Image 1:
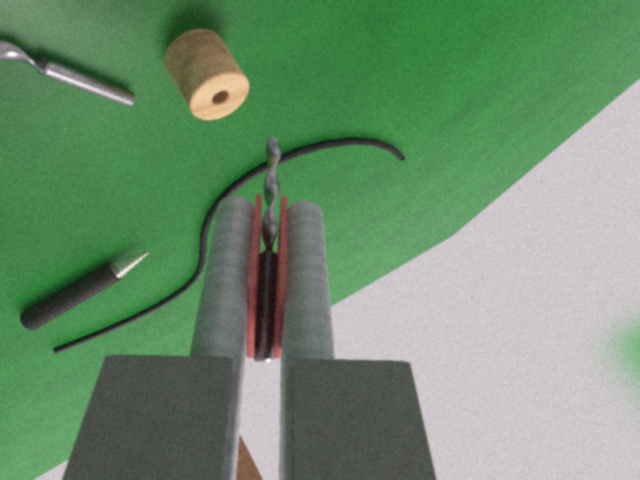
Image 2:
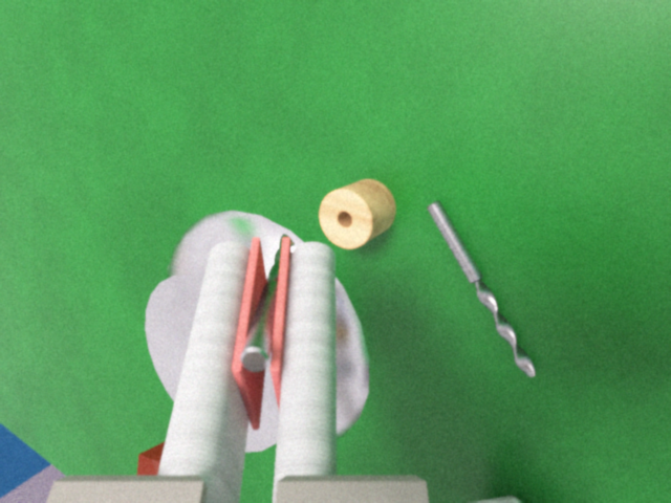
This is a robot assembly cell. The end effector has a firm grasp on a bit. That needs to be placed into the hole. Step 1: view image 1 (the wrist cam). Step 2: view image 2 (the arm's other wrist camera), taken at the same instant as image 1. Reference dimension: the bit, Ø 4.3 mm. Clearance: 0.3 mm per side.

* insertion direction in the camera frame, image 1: [-0.51, -0.82, 0.24]
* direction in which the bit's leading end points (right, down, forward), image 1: [0.01, -0.95, 0.33]
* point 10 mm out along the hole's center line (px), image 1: [238, 126]
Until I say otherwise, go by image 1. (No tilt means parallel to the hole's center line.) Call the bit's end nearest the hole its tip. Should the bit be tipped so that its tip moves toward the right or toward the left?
Its tip should move toward the left.
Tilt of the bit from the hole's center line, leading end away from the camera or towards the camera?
away
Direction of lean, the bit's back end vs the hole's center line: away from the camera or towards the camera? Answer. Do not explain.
towards
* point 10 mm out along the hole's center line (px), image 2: [325, 229]
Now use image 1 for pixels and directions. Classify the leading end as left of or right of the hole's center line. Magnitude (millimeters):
right, 6.1 mm
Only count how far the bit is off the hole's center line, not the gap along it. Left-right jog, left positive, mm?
6.1 mm
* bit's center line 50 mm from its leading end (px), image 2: [260, 339]
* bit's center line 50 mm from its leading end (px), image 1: [264, 333]
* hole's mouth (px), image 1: [220, 98]
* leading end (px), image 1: [274, 139]
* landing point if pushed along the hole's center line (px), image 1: [240, 86]
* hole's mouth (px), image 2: [344, 220]
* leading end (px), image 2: [288, 240]
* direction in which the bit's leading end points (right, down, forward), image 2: [0.00, -0.34, 0.94]
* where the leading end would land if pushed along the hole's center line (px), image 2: [326, 221]
